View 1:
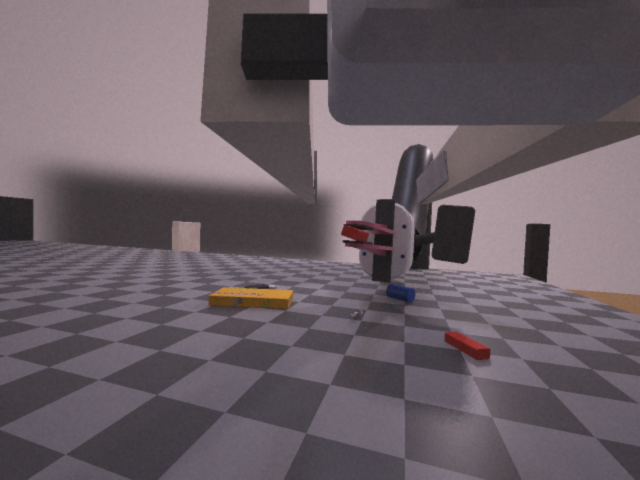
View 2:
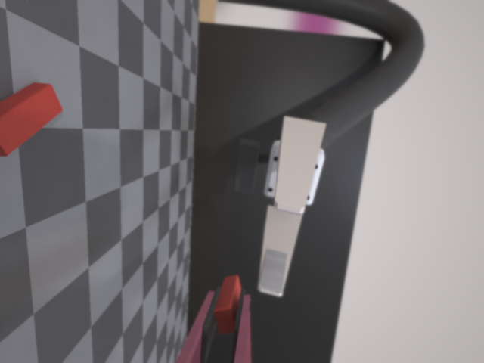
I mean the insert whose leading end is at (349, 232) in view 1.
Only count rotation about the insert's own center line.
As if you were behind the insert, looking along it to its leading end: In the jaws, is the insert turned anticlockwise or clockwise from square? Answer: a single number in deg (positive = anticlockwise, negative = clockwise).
+17
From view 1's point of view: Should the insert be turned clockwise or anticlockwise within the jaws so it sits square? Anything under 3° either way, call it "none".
anticlockwise
